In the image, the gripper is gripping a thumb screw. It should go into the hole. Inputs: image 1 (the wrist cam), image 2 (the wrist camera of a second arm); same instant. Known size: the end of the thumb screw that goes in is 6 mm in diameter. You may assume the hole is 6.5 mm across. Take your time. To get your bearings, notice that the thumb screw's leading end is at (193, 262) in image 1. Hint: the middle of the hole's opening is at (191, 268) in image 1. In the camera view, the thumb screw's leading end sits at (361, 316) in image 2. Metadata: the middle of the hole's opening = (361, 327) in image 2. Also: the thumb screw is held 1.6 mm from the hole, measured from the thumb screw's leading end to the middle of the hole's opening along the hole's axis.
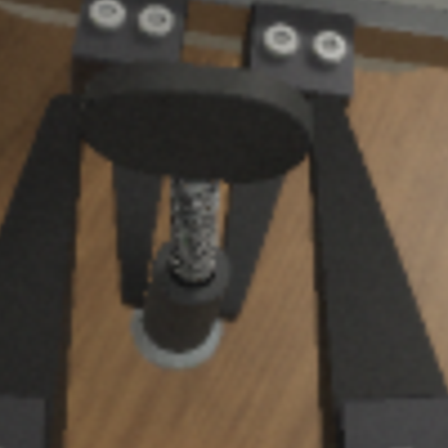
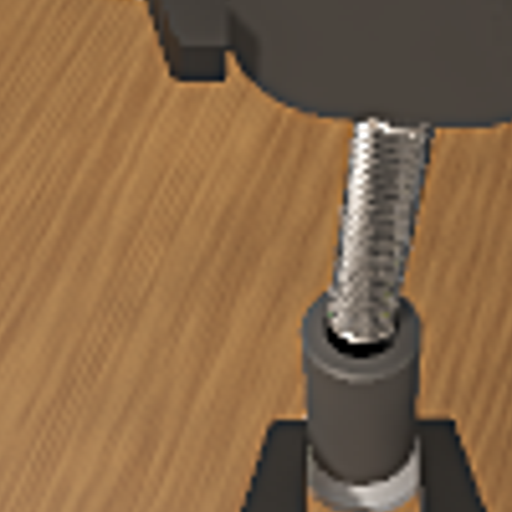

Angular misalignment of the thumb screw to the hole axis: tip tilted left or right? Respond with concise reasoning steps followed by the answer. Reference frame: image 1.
Tip at (193, 262)
30 mm back along its center line: (195, 144)
If it were straight, that would be at (223, 147)
The difference has a component of 28.6 px left
At about 9.03 px/mm, that's 28.6 / 9.03 = 3.2 mm
Its rear end leans asin(3.2 / 30) = 6° that way, so its tip points right
So: right
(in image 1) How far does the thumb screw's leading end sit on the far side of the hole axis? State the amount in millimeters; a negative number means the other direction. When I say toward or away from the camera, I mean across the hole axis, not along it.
0.0
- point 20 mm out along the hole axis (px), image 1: (210, 197)
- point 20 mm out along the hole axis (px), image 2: (360, 169)
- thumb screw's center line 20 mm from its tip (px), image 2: (389, 155)
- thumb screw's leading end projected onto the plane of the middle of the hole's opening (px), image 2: (361, 327)
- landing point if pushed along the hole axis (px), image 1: (191, 268)
